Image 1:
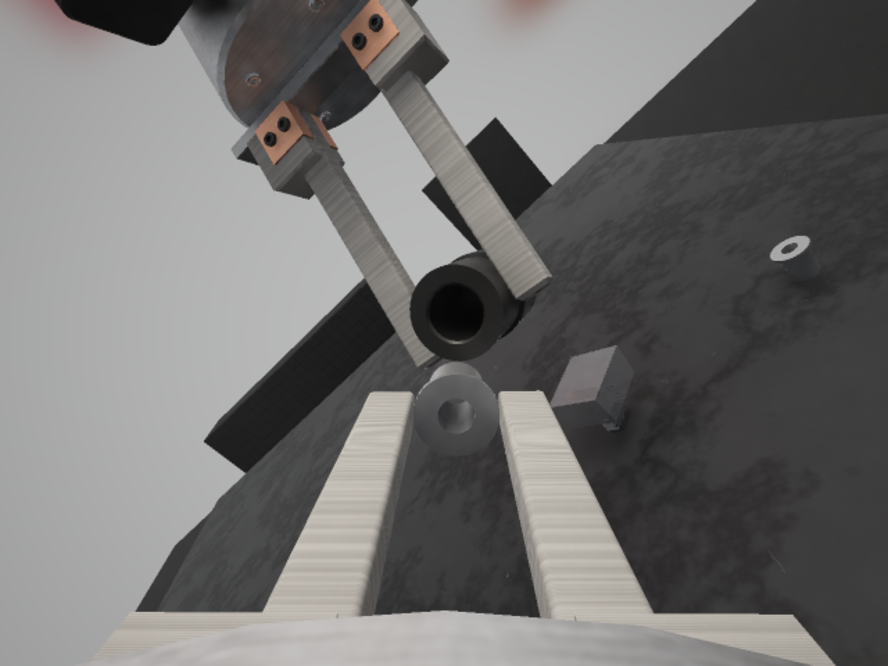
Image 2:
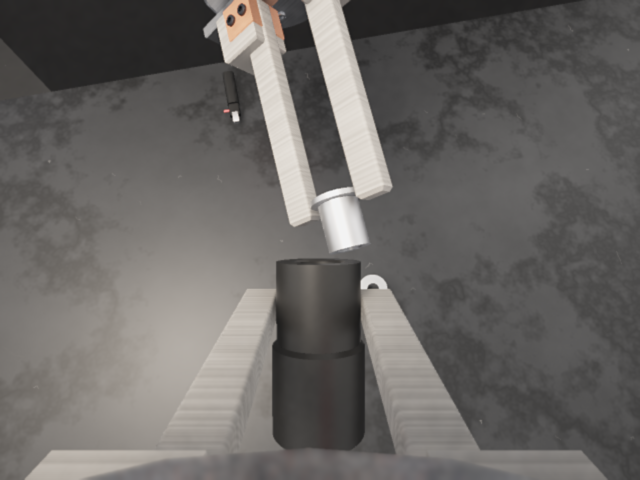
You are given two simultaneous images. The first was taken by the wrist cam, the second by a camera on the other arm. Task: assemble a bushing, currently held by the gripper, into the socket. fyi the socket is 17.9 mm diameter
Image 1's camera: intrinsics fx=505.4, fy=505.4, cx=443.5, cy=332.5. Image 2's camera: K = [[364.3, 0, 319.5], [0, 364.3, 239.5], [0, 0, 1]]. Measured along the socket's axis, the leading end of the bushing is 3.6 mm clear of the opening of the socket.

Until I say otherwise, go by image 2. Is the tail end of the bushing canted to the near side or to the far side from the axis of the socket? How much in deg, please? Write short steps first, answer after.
If it were straight, the bushing would be seen about 87° from end-on
It's seen about 96° from end-on
Its tail end leans 96 - 87 = 9° to the far side, so its leading end points to the near side
So: 9° to the far side

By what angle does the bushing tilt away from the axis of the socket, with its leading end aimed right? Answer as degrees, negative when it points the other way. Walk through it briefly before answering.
Leading end at [349, 248]
20 mm back along its center line: [337, 203]
If it were straight, that would be at [349, 200]
The difference has a component of 11.8 px left
At about 2.4 px/mm, that's 11.8 / 2.4 = 4.9 mm
Its tail end leans asin(4.9 / 20) = 14° that way, so its leading end points right
So: 14

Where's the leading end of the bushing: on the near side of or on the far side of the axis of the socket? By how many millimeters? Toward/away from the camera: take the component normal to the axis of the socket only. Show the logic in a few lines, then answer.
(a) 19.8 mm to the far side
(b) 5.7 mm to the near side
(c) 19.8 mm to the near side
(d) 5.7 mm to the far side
Image 2: leading end at [349, 248], socket at [318, 261]
Image 1: leading end at [456, 388], socket at [455, 313]
Let g be the gap along the axis, d the offset away from image 2's camera, and s the offset to the right in image 2
s ≈ 12.0 mm
In image 2 it looks 5.1 mm out along the axis: 1.0 g + 0.08 d = 5.1
In image 1 it looks 19.9 mm across the axis (down is positive): 1.0 d + 0.01 s = 19.9
Solving: g = 3.5 mm, d = 19.8 mm
So: a
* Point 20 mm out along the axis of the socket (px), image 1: [433, 327]
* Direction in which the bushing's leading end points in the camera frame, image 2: [0.24, 0.96, -0.15]
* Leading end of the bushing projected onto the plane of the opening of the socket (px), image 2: [349, 257]
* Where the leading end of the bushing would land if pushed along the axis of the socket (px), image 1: [459, 384]

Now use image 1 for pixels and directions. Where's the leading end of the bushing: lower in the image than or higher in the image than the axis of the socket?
Lower

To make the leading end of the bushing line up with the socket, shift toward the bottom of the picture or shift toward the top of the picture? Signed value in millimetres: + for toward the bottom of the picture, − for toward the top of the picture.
-23.1
